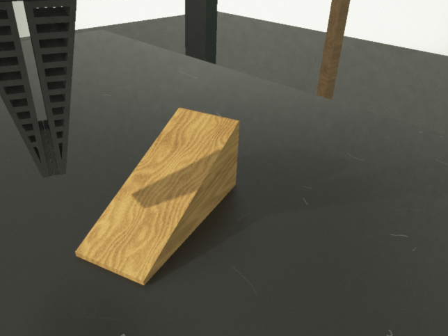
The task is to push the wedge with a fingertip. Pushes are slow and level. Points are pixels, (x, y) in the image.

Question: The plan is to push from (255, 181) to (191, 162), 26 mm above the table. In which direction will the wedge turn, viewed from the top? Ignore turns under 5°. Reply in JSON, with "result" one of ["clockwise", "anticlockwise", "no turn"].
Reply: {"result": "anticlockwise"}
